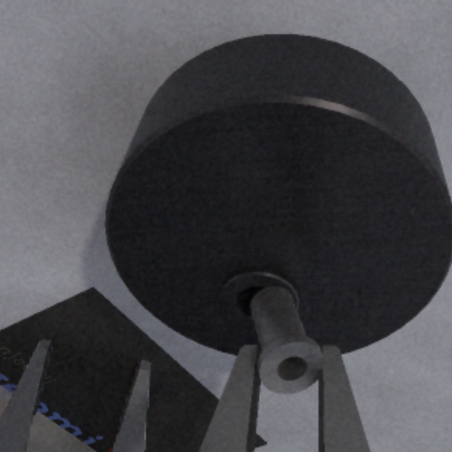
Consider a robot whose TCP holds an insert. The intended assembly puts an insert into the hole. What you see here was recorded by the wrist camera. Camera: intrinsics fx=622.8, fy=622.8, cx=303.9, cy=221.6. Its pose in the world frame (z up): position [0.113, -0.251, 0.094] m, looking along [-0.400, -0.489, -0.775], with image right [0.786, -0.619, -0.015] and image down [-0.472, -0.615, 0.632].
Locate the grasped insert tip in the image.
x=271, y=304
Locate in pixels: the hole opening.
x=258, y=302
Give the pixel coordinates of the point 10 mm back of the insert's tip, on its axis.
x=281, y=335
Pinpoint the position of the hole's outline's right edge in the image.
x=281, y=304
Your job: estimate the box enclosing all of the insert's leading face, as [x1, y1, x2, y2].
[250, 286, 292, 321]
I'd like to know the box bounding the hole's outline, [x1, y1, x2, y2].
[236, 286, 281, 317]
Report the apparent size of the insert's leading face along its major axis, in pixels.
43 px
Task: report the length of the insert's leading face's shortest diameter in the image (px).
34 px
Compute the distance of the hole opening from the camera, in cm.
12.9 cm
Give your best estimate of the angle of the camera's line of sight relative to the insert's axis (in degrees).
37.6 degrees
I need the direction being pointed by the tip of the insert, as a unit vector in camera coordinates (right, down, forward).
[-0.23, -0.47, 0.85]
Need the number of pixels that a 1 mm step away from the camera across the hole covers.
3.4
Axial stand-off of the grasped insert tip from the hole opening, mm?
1.5 mm
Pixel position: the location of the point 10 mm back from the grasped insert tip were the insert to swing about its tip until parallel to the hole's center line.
x=268, y=343
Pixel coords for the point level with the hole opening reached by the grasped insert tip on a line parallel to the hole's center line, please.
x=272, y=299
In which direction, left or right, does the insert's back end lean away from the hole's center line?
right
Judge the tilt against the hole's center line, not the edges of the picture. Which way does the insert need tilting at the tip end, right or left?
Right
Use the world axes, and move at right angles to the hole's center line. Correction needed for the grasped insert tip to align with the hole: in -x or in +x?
-x
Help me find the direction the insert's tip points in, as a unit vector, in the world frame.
[-0.30, 0.02, -0.95]
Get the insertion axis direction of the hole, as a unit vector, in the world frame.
[0.00, 0.00, -1.00]
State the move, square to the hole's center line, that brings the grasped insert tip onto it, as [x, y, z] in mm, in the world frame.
[-2.8, 0.9, 0.0]
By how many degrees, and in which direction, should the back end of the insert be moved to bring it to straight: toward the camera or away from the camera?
11.6°, away from the camera
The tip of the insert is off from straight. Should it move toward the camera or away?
toward
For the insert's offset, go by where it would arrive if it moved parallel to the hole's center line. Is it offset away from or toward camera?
Toward
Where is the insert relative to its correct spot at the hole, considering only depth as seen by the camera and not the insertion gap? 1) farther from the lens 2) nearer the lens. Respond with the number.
2
